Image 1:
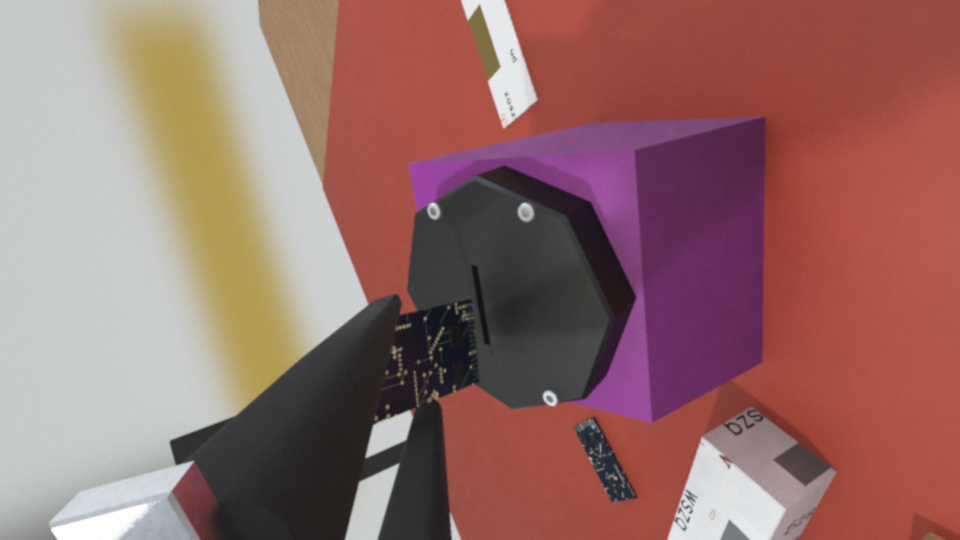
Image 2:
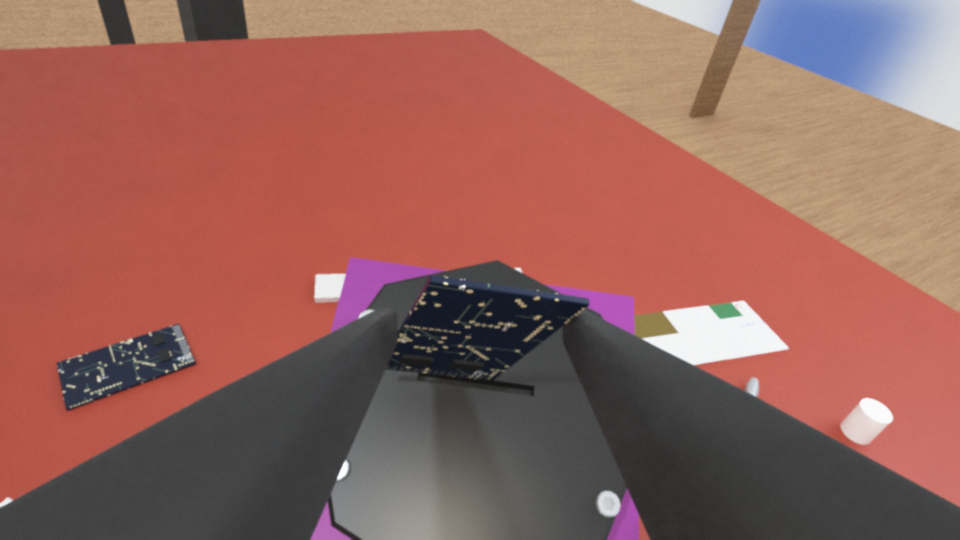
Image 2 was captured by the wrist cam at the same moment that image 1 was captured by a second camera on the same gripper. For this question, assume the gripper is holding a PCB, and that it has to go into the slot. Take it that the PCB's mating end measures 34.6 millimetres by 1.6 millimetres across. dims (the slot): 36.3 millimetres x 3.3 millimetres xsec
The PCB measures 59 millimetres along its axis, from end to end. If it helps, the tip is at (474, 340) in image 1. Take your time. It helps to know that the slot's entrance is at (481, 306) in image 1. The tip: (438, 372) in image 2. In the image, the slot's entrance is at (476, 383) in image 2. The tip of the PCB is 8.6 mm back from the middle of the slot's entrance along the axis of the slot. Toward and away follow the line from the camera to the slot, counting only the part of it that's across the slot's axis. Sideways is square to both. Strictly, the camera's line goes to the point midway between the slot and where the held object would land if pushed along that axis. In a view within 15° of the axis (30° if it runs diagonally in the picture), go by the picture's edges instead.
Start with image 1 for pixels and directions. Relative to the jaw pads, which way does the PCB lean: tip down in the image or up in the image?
down

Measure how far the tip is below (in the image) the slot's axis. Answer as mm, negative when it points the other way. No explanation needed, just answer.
10.3

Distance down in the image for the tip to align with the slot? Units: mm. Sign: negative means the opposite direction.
-10.3

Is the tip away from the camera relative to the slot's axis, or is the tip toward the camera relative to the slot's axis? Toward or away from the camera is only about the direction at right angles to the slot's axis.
away

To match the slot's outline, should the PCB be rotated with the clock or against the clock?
with

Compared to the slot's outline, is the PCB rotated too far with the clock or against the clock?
against

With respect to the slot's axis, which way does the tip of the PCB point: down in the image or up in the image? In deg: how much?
13 degrees down
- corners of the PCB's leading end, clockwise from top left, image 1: (469, 299), (472, 299), (479, 381), (476, 381)
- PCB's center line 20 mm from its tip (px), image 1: (440, 351)
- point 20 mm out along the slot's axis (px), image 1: (450, 325)
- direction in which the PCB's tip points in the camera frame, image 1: [0.64, -0.10, 0.76]
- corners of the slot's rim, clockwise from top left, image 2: (418, 370), (534, 385), (533, 396), (417, 380)
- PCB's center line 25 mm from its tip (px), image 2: (463, 344)
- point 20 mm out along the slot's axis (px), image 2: (481, 363)
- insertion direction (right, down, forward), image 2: [-0.08, 0.46, 0.88]
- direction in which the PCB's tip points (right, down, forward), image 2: [-0.32, 0.44, 0.84]
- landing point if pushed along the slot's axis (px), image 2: (437, 380)
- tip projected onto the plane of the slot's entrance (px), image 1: (486, 331)

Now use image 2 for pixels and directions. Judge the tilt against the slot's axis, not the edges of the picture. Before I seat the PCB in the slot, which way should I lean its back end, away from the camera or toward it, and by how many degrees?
Toward the camera, by 2 degrees.

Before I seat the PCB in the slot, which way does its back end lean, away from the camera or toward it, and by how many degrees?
Away from the camera, by 2 degrees.

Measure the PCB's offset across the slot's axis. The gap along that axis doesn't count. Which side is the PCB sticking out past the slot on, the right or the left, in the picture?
left

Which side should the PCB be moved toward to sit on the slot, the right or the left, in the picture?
right

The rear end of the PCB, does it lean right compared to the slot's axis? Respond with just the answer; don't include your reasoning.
yes

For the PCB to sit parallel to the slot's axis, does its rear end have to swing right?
no
